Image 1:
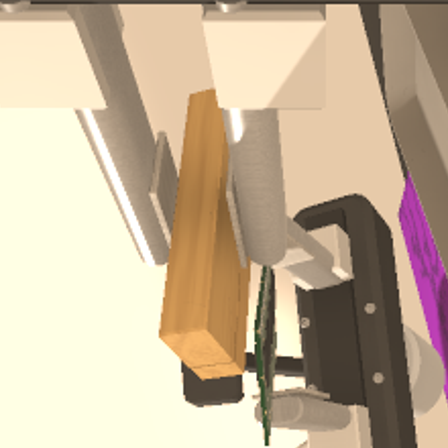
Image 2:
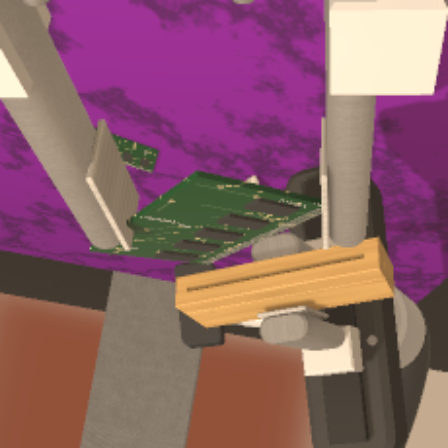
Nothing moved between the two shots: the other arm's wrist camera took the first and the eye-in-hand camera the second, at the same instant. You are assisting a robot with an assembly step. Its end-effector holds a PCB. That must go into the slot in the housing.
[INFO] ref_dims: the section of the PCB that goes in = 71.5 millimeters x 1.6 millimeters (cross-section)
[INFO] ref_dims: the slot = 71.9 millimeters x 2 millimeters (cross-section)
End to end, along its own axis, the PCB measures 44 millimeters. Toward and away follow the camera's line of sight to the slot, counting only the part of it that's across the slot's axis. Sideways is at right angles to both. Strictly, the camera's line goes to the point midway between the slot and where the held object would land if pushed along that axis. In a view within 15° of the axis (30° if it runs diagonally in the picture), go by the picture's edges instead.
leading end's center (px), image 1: [263, 277]
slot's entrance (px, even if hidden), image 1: [232, 255]
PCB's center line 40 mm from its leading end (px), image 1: [271, 378]
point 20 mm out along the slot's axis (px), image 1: [257, 293]
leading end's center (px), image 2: [262, 237]
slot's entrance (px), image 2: [270, 273]
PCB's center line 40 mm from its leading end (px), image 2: [147, 219]
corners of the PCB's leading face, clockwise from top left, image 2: [209, 259], [331, 203], [331, 209], [210, 263]
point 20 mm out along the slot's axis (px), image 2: [245, 247]
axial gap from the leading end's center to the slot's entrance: 2.10 cm
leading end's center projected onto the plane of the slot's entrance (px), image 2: [287, 266]
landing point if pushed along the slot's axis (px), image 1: [238, 236]
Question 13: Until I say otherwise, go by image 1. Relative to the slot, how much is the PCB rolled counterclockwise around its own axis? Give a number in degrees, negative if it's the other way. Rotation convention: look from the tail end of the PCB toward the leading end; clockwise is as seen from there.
-6
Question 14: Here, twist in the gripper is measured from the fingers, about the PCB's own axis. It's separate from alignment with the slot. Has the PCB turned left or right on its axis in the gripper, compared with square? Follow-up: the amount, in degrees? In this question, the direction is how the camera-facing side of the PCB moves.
left, 6 degrees
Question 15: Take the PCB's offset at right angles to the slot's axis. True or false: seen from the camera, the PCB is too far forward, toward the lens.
False
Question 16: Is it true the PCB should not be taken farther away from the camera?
Yes
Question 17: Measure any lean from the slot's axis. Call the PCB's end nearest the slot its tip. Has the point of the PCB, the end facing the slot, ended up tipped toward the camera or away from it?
Away from it
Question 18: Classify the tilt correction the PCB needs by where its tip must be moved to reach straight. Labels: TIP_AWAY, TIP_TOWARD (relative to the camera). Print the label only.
TIP_TOWARD
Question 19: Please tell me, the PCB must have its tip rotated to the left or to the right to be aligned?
To the left.
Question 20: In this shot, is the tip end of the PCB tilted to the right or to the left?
It's tilted to the right.
